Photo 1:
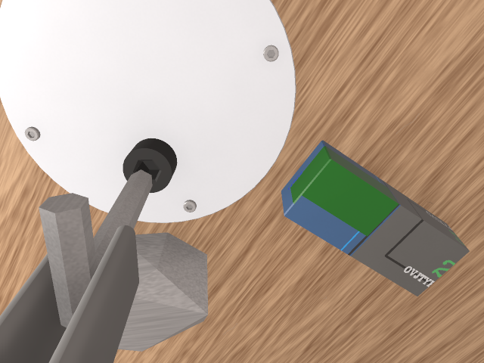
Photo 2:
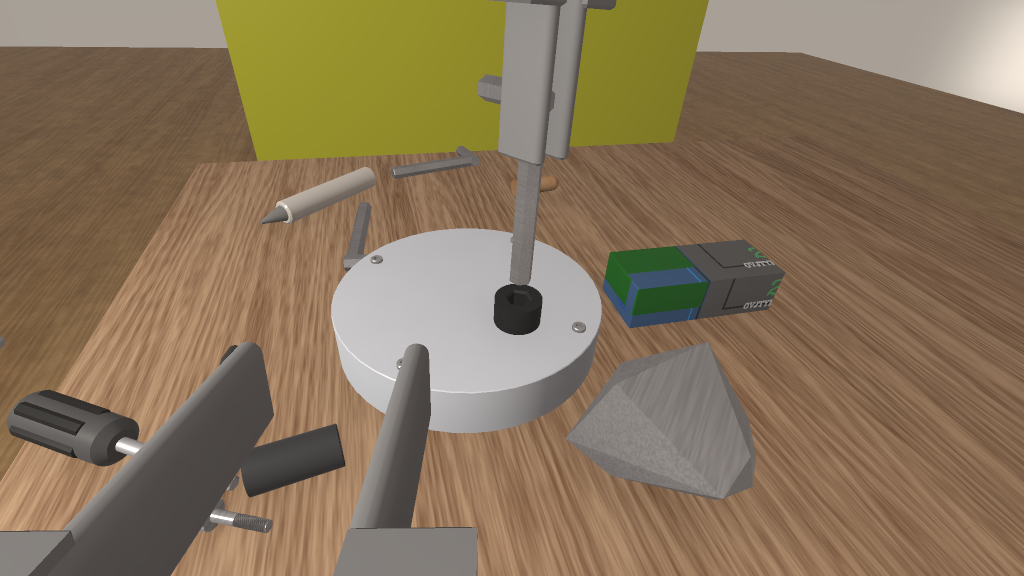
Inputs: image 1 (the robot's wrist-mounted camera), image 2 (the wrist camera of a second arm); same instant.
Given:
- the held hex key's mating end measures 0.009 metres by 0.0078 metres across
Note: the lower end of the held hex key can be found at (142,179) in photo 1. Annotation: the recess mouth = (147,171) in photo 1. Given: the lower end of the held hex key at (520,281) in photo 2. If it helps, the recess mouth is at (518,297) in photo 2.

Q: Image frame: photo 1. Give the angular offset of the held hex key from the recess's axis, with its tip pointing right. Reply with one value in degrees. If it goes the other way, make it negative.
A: -4
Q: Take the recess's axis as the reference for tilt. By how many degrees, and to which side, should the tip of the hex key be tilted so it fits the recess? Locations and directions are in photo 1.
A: 4° to the right
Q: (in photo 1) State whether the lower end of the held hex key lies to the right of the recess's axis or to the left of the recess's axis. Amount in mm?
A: right, 0.1 mm
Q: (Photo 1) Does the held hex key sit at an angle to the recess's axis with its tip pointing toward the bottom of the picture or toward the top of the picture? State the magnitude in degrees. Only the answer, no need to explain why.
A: down, 3°
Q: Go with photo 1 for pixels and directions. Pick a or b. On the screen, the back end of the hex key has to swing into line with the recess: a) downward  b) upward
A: a
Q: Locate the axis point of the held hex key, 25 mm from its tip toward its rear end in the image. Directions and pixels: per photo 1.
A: (126,209)
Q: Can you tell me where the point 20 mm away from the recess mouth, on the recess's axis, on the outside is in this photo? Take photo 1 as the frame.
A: (132,194)
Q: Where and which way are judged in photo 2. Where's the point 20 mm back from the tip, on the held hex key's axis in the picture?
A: (524,235)
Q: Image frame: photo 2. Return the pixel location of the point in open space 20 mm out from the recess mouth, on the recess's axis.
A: (521,256)
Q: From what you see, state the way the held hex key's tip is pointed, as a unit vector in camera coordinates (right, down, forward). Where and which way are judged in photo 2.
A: [-0.07, 0.86, 0.51]
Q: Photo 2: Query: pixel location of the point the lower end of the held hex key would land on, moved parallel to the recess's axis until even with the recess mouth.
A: (518,297)
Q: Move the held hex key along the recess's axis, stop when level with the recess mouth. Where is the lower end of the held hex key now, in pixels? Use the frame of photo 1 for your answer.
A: (147,171)
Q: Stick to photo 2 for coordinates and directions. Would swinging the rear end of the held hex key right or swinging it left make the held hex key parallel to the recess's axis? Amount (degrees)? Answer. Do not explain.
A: left, 1°
